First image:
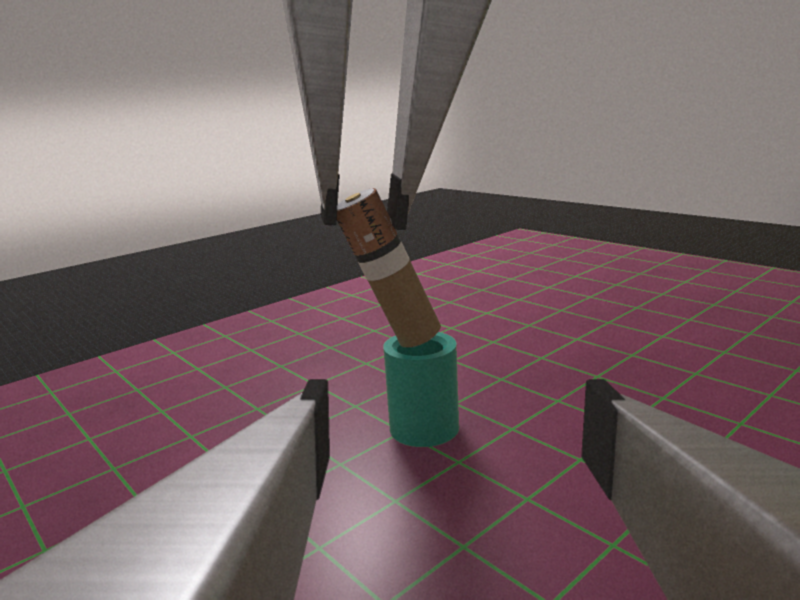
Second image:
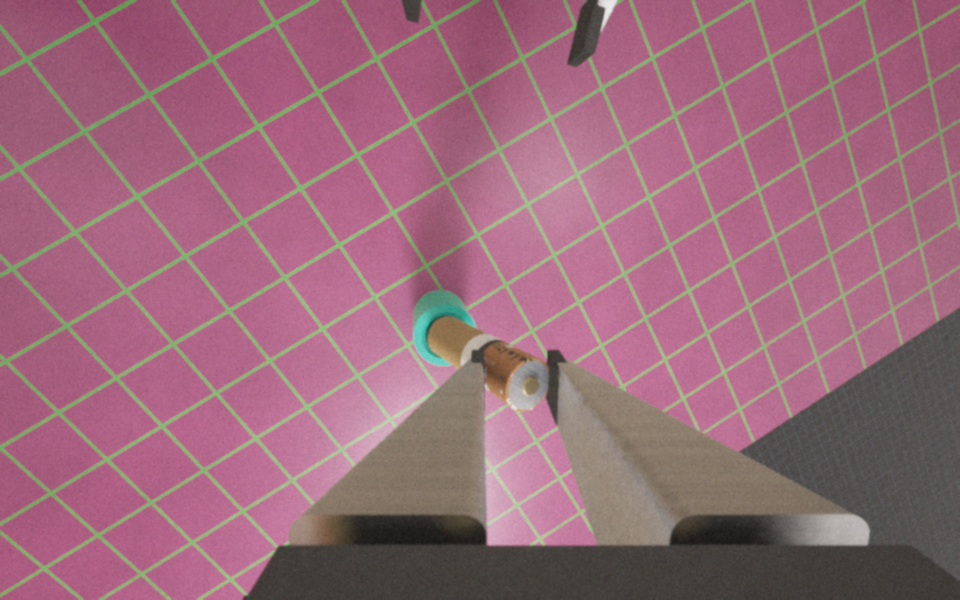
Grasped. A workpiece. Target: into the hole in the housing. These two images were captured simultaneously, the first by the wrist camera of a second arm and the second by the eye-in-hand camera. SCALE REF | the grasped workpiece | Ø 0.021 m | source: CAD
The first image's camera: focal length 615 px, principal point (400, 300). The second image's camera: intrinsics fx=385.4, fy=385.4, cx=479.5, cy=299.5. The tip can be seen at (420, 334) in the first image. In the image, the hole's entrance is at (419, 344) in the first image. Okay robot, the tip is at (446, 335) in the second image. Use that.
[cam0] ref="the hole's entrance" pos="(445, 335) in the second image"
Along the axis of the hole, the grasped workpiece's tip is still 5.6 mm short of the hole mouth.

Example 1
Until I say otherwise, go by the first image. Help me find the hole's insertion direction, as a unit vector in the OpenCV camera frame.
[0.06, 0.94, 0.33]
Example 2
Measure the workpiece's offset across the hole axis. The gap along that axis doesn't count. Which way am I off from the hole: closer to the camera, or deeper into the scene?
Closer to the camera.
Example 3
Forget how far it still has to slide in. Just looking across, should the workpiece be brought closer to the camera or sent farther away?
farther away
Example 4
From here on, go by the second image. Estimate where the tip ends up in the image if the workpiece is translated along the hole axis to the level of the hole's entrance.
(445, 332)
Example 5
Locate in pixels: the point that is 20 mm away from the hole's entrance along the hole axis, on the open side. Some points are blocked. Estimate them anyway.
(449, 347)
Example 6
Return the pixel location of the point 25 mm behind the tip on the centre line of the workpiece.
(469, 349)
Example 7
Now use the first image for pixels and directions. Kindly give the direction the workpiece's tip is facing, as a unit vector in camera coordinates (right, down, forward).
[0.41, 0.84, 0.35]
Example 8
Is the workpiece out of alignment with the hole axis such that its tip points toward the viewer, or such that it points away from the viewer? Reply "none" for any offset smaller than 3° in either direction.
Away
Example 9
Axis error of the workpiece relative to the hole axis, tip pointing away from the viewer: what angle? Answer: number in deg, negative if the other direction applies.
4
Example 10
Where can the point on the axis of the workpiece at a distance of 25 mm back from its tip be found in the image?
(397, 288)
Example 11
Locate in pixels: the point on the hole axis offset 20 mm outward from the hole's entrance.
(417, 304)
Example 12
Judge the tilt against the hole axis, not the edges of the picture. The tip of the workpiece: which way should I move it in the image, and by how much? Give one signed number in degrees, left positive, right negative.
21°
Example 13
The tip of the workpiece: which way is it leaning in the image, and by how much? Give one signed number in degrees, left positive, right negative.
-21°
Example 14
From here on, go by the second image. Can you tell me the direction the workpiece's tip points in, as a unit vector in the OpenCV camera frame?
[-0.51, -0.18, 0.84]
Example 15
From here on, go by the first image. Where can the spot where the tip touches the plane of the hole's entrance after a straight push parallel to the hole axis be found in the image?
(421, 345)
